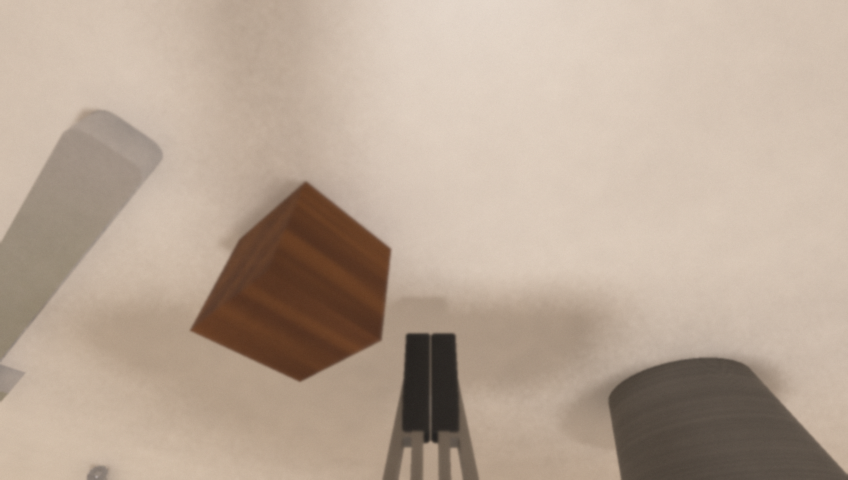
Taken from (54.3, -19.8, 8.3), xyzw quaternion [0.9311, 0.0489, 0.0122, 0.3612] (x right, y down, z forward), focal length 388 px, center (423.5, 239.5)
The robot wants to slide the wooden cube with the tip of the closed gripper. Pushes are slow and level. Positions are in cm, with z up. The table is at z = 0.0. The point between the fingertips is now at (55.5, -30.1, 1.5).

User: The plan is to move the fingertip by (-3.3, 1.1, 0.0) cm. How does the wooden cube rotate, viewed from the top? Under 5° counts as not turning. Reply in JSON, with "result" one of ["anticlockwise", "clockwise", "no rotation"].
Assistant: {"result": "clockwise"}

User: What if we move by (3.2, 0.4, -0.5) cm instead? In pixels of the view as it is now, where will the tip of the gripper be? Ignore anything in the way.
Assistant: (532, 326)

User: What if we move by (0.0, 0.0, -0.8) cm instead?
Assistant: (430, 317)

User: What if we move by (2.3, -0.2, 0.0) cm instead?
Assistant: (503, 347)
